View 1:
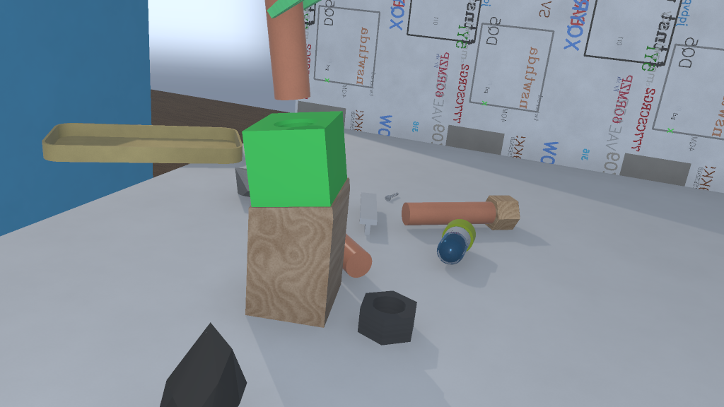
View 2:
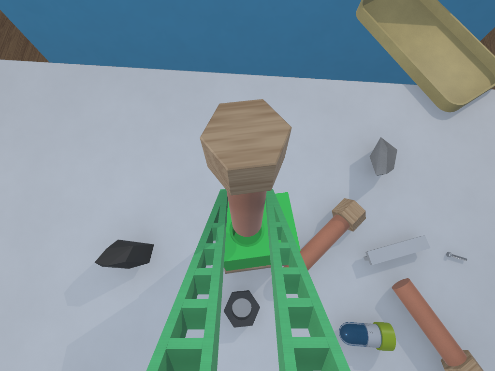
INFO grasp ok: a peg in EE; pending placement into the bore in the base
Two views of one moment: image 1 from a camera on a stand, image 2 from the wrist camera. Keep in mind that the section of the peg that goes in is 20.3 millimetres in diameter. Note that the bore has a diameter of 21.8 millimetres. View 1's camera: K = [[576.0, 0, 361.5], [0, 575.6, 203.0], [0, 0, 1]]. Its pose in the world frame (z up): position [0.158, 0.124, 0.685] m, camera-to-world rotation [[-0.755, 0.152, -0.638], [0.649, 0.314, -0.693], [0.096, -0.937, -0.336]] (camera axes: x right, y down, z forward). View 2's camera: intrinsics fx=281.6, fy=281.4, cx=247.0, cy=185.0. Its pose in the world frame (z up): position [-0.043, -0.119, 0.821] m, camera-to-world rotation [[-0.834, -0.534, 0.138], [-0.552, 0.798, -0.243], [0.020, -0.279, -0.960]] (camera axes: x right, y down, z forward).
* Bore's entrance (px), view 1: (296,122)
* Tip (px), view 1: (292,97)
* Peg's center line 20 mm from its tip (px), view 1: (289,61)
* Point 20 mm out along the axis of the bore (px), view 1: (292,87)
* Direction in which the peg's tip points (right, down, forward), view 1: [0.05, 0.95, 0.32]
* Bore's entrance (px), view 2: (247,229)
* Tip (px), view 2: (246,222)
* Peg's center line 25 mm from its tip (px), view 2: (246,210)
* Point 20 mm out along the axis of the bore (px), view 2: (246,220)
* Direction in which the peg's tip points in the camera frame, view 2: [0.00, 0.42, 0.91]
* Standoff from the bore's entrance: 14 mm
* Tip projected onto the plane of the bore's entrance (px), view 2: (247,228)
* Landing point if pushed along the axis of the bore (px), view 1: (295,122)
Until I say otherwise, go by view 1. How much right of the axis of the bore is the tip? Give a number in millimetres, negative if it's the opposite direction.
-1
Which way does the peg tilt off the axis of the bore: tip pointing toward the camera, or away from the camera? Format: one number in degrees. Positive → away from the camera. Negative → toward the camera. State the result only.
0
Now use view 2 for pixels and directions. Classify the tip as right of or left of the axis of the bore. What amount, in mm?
0 mm
